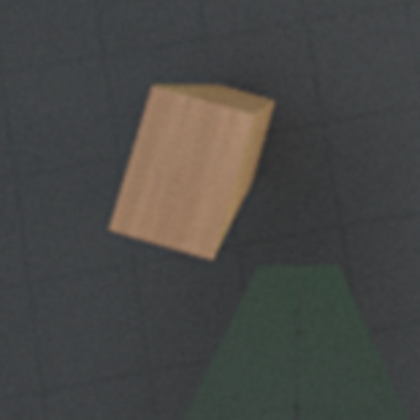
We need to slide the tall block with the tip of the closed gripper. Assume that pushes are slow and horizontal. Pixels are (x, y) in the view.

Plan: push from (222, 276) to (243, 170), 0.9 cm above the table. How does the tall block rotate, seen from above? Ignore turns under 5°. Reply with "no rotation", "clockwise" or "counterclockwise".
counterclockwise

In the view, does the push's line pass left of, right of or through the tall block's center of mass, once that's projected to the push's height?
Right of it

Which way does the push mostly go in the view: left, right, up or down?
up
